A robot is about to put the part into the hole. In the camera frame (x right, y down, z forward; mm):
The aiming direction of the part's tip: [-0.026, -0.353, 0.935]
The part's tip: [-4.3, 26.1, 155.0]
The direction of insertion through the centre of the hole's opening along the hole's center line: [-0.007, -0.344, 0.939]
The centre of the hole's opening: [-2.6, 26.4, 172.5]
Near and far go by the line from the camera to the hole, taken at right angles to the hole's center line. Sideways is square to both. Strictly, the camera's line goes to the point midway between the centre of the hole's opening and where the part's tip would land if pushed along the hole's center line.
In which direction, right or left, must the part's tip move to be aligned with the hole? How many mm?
right, 1.9 mm
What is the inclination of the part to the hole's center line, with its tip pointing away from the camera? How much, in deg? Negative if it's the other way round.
-1
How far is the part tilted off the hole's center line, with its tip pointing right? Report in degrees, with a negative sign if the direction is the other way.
-1
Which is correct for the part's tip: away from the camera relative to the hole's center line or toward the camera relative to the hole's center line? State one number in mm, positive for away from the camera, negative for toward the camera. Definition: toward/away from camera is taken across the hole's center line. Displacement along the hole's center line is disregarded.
-6.2
